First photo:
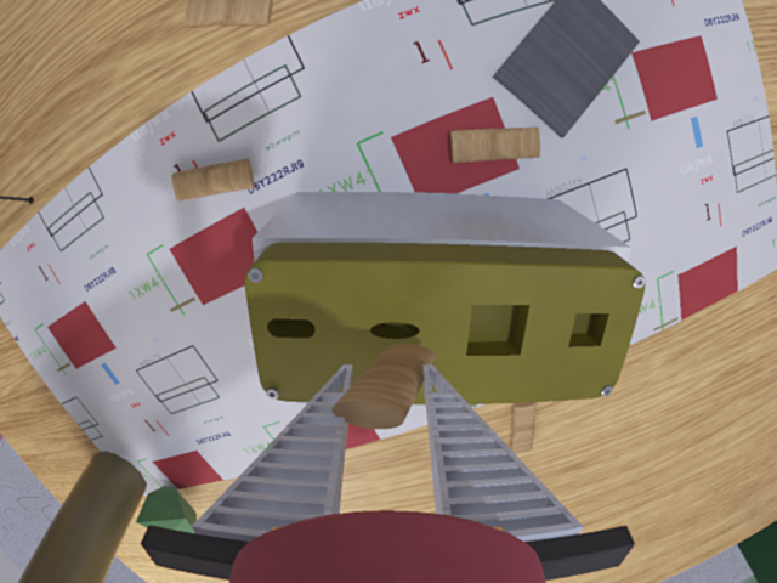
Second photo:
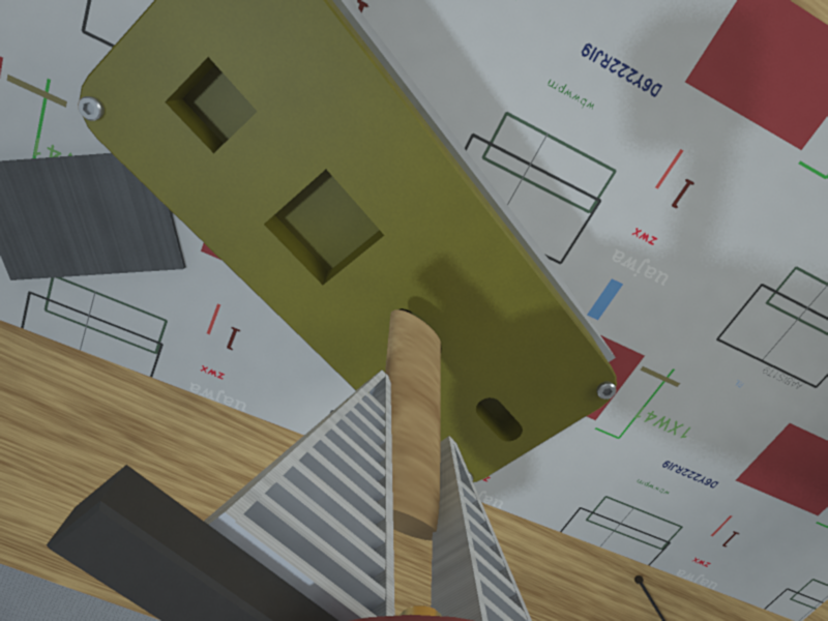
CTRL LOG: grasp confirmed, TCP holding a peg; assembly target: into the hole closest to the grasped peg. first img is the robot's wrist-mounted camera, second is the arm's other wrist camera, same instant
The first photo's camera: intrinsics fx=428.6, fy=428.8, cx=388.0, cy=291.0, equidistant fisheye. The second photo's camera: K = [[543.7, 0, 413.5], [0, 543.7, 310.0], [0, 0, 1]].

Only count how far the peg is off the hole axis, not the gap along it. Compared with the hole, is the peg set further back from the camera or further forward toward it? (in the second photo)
Further forward
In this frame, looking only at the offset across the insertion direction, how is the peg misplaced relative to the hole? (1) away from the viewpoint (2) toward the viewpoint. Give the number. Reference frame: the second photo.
2
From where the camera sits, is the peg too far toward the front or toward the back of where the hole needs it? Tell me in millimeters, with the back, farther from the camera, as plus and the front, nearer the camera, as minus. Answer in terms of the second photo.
-6 mm
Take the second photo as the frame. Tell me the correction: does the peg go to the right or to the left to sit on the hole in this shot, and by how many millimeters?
To the right, 1 millimeter
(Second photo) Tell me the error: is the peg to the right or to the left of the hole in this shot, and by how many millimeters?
To the left, 1 millimeter
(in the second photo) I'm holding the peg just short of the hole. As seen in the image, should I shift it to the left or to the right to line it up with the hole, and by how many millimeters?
To the right, 1 mm
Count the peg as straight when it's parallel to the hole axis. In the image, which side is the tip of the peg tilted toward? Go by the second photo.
Right
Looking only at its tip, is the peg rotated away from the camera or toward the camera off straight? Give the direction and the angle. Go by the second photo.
Toward the camera, 20.7°
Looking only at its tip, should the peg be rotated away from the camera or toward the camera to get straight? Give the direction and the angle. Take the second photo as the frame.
Away from the camera, 20.7°
